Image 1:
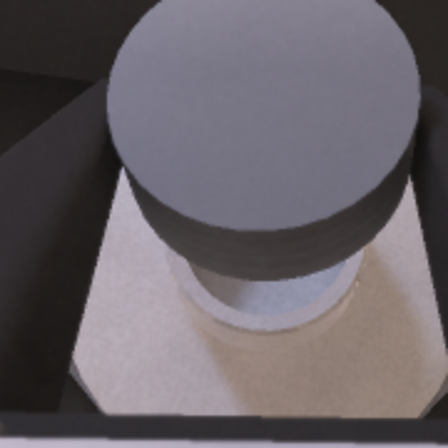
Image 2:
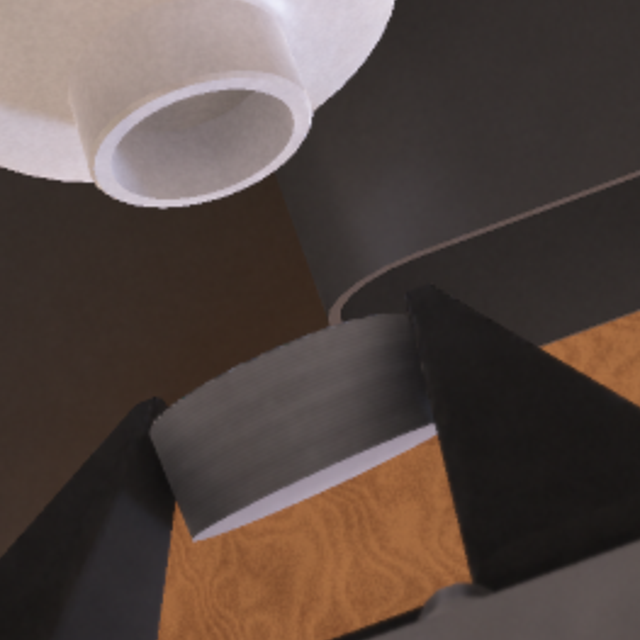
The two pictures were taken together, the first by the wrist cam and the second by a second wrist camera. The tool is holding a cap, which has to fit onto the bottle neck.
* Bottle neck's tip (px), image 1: x=266, y=229
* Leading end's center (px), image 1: x=269, y=146
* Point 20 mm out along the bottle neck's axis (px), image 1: x=268, y=185
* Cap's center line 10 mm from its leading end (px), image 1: x=265, y=103
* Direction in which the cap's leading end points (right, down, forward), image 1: [0.03, 0.58, 0.81]
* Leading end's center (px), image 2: x=280, y=376
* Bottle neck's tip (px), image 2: x=204, y=148
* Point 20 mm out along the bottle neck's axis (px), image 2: x=247, y=275
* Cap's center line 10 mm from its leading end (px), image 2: x=313, y=450
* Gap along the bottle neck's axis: 0.0344 m
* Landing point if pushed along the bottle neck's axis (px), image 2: x=204, y=148
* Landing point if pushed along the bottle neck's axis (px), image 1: x=267, y=229
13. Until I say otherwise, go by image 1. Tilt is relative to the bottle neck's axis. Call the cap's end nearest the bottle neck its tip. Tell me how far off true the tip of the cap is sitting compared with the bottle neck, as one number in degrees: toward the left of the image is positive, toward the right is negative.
-4°
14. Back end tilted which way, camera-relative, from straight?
Away from the camera.
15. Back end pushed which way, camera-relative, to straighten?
Toward the camera.
